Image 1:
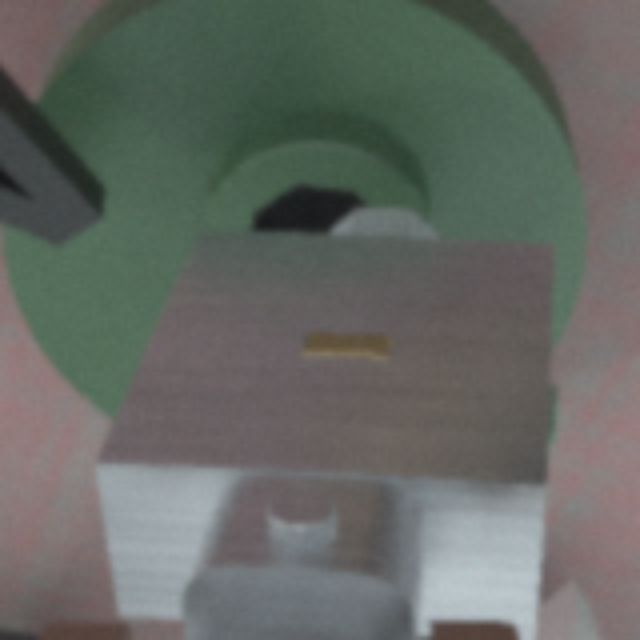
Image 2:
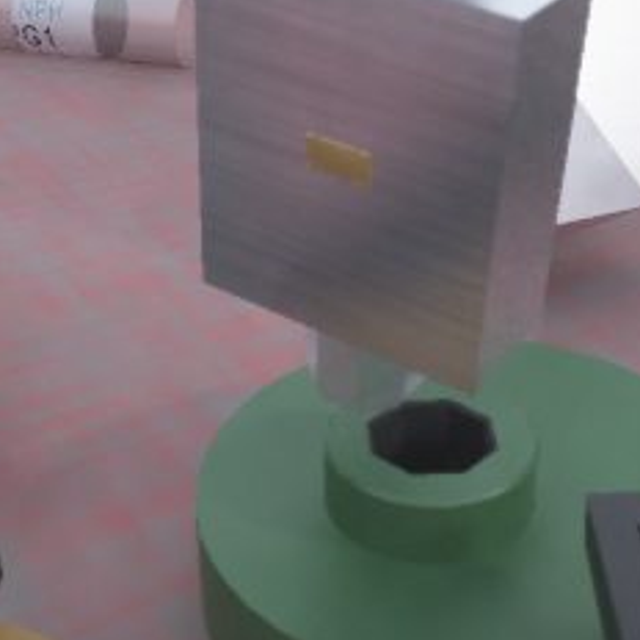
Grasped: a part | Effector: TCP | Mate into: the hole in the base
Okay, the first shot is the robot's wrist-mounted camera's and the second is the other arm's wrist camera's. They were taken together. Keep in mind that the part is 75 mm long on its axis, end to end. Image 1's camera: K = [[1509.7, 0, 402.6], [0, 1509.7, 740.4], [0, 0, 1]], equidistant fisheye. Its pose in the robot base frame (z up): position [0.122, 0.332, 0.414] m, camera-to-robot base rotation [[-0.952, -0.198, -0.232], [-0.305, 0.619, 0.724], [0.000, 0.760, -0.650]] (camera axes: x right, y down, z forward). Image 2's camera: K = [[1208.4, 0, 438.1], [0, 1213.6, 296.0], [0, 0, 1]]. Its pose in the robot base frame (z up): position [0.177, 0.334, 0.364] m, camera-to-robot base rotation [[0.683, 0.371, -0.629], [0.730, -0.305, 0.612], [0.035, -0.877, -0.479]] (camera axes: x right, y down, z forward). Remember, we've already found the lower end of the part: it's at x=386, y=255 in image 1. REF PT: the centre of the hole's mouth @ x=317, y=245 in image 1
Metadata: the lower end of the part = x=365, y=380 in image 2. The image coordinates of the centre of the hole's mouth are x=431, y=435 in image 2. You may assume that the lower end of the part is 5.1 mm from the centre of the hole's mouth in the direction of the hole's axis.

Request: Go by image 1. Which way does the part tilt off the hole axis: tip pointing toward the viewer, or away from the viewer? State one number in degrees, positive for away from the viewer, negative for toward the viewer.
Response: 3
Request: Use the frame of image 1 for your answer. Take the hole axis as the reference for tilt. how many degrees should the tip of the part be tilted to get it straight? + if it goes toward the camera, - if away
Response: +3°
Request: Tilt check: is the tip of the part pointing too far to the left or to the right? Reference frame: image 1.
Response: right
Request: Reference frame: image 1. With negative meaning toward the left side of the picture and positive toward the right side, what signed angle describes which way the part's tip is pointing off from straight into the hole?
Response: +6°
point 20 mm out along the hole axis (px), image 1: x=305, y=373
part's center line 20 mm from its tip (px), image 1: x=359, y=375
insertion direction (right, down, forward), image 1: [0.00, -0.76, 0.65]
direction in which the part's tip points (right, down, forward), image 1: [0.09, -0.71, 0.70]
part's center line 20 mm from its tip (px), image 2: x=377, y=196
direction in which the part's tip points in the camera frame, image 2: [-0.08, 0.82, 0.57]
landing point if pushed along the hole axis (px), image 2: x=365, y=425
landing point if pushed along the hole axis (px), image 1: x=387, y=225
